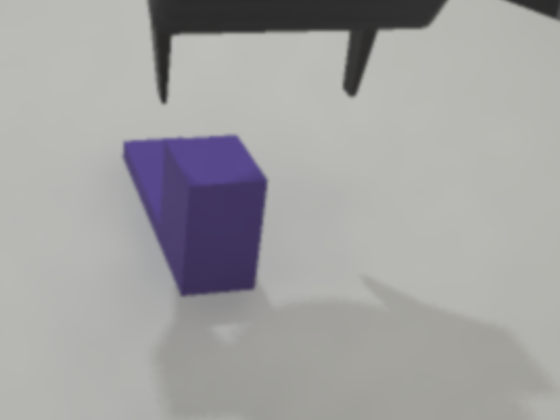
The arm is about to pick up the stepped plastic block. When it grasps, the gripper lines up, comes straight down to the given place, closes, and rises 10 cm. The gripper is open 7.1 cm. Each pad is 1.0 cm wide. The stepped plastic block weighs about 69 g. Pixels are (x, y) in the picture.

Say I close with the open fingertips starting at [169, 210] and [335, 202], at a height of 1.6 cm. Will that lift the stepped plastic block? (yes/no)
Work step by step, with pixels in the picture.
Way in: a finger hits the stepped plastic block at [171, 144].
Answer: no
